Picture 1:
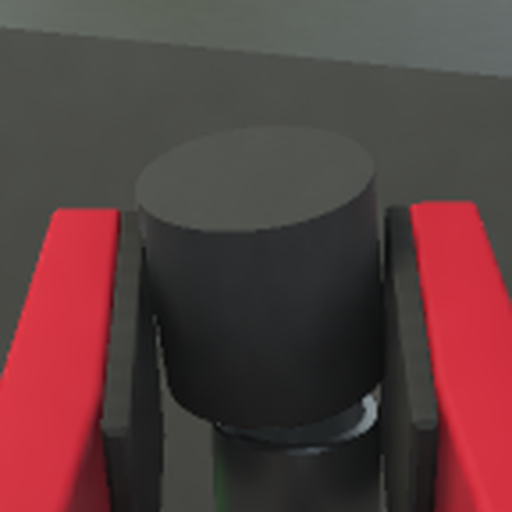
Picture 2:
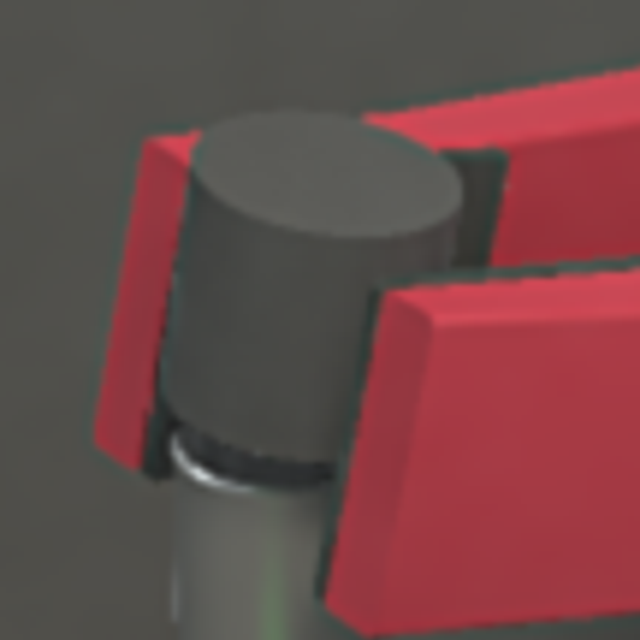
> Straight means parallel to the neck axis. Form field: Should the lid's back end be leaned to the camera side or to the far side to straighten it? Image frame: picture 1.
The back end should be leaned 6° to the far side.
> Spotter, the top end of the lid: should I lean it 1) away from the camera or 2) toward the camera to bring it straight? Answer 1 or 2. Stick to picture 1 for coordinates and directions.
1
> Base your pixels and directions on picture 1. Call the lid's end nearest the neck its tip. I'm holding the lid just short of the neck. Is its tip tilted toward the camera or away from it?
Away from the camera.
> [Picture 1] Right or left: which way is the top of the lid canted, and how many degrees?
Left, 5 degrees
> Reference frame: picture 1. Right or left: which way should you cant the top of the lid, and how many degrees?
Right, 5 degrees
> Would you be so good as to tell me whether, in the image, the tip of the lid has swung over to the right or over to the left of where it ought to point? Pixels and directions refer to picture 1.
It has swung 5° over to the right.
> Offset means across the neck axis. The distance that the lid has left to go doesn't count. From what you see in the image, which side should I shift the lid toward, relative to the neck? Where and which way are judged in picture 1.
The right
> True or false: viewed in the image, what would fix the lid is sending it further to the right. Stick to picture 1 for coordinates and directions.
True
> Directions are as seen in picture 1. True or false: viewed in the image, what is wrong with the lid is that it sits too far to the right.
False
